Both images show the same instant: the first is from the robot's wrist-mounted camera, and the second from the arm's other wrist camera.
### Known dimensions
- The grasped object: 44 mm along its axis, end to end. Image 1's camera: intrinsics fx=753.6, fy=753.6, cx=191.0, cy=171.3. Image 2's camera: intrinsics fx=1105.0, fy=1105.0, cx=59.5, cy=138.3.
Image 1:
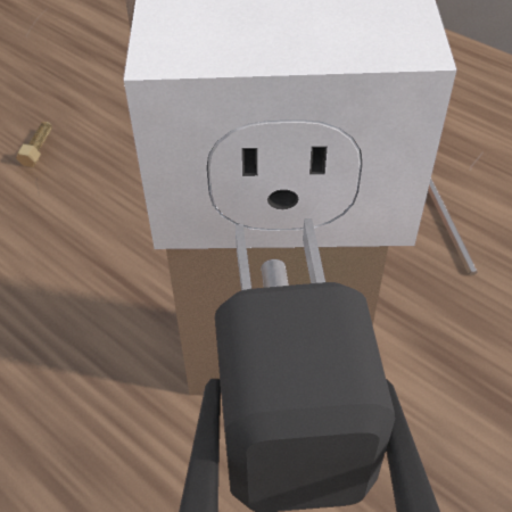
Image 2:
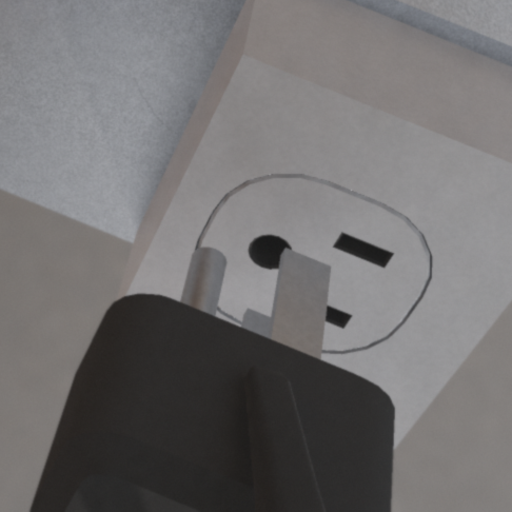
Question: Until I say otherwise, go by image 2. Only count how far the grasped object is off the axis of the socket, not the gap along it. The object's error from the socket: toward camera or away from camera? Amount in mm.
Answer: Toward camera, 5 mm.
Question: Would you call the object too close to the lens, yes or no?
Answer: Yes
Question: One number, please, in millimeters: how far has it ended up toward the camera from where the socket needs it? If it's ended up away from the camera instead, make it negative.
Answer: +5 mm
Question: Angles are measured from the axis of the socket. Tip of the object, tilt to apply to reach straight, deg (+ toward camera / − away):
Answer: -5.0°
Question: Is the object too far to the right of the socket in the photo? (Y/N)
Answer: N
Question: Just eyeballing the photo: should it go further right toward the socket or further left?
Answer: It should go further right.
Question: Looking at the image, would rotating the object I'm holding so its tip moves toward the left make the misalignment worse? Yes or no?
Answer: No
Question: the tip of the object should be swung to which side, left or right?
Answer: left
